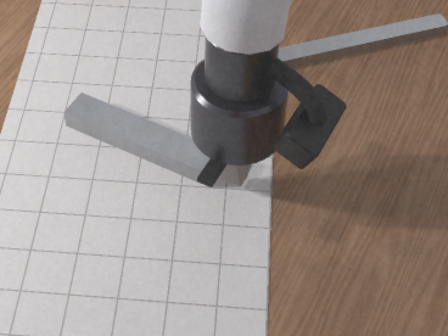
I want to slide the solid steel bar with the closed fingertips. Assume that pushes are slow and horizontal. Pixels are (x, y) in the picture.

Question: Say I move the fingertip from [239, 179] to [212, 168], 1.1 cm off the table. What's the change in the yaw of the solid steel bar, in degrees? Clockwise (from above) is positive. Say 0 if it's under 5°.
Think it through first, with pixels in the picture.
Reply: In the picture, it goes mostly left.
The center of mass is at [142, 138].
The push's line passes through the center of mass.
Pushing left, through the center of mass, slides it with almost no turn.
Answer: 0
